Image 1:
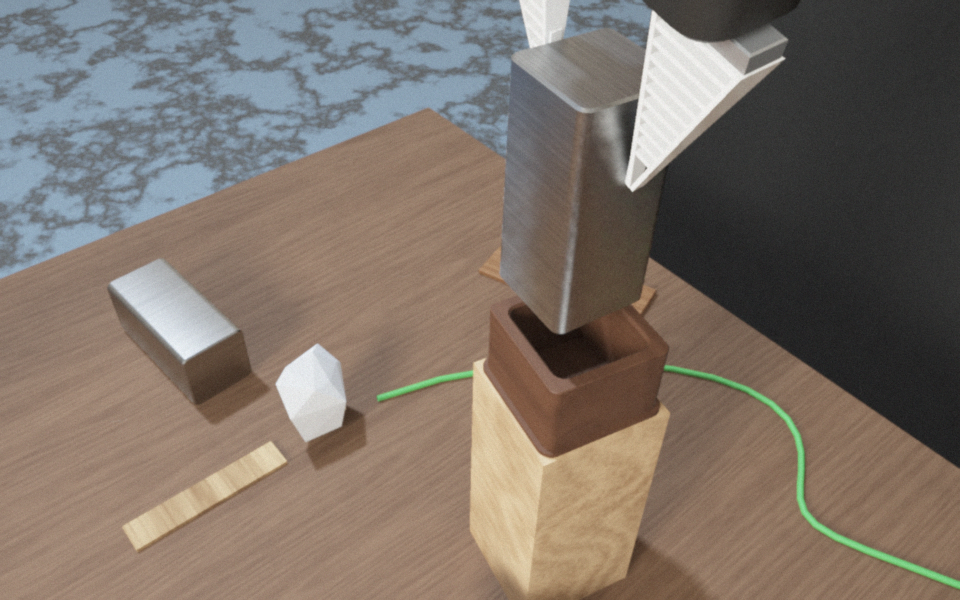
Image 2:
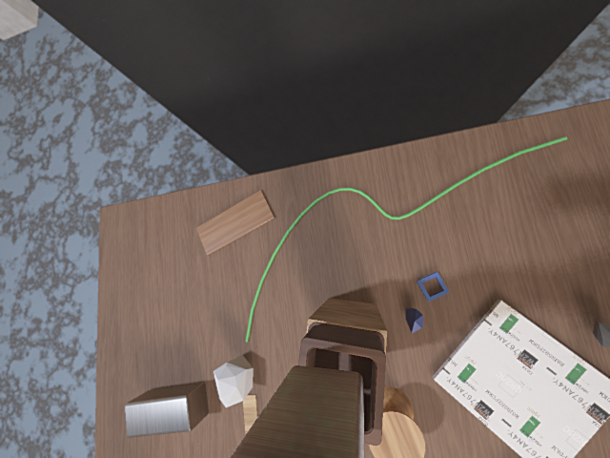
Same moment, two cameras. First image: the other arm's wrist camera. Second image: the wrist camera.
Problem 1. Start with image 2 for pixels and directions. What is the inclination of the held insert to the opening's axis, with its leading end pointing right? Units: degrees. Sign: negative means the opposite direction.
0
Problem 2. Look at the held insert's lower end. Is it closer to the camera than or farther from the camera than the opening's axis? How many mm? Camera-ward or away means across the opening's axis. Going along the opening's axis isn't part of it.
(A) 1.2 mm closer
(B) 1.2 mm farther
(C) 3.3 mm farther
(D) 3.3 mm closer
C
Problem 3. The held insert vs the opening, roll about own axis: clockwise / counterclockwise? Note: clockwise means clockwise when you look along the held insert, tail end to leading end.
counterclockwise
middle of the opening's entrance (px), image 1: (578, 326)
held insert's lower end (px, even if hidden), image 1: (569, 286)
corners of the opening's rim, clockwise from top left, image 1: (506, 309), (594, 279), (652, 344), (559, 380)
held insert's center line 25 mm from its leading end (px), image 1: (576, 231)
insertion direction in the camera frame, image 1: [-0.02, 0.73, 0.69]
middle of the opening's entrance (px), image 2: (338, 388)
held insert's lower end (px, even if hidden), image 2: (325, 407)
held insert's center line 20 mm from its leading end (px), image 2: (319, 432)
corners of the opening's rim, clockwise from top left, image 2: (308, 347), (375, 359), (371, 434), (302, 417)
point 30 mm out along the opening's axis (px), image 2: (333, 419)
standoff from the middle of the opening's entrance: 17.2 mm
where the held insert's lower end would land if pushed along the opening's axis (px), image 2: (329, 391)
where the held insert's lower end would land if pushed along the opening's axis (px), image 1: (565, 320)
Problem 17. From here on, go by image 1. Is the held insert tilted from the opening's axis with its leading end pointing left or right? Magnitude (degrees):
0°
